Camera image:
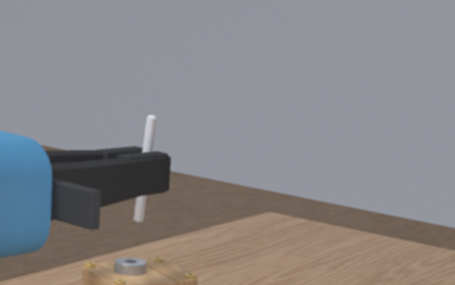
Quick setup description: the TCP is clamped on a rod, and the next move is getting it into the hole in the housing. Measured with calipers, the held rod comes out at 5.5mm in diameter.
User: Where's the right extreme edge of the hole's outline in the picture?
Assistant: [136, 261]

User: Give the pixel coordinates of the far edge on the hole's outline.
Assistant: [131, 259]

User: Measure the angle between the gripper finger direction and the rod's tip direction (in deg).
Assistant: 90

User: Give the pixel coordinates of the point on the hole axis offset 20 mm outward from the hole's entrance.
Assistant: [132, 226]

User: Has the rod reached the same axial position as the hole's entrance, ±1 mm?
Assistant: No

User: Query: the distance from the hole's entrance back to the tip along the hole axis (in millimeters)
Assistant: 23

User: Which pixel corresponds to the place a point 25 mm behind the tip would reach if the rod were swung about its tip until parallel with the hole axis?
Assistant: [140, 177]

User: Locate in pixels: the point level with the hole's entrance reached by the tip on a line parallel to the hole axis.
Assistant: [136, 261]

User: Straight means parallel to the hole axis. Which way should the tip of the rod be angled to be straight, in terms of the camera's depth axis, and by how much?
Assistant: Toward the camera, 4°

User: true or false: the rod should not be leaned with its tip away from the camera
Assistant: true

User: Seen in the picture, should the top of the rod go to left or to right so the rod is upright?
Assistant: left

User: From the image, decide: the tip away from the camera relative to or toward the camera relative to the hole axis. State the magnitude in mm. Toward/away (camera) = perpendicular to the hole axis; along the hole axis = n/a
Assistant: Hard to tell from this view: probably between 1 mm toward and 9 mm away. A closer look or another angle would help.
